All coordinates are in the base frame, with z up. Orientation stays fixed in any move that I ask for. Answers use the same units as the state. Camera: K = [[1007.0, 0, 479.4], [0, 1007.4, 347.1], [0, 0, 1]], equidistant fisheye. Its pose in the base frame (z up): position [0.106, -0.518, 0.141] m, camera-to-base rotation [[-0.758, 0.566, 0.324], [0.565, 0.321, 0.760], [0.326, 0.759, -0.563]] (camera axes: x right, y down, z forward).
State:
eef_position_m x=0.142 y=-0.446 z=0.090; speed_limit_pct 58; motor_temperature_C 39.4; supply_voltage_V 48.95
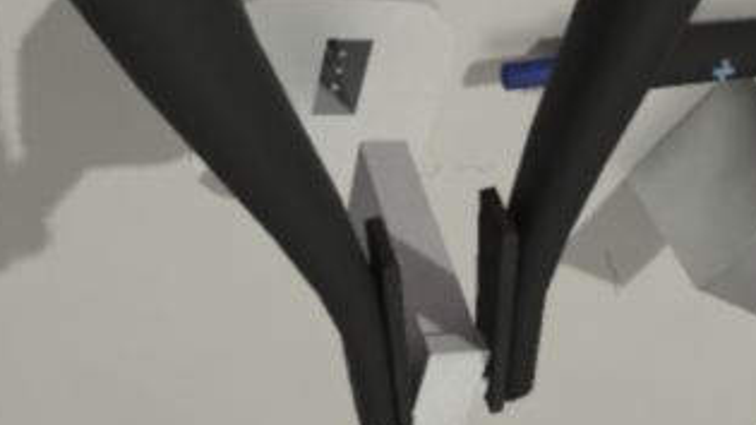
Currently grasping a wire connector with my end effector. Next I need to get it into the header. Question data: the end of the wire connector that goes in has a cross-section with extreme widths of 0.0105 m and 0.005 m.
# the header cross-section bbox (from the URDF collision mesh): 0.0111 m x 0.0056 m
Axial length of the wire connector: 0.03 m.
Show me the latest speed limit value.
58%
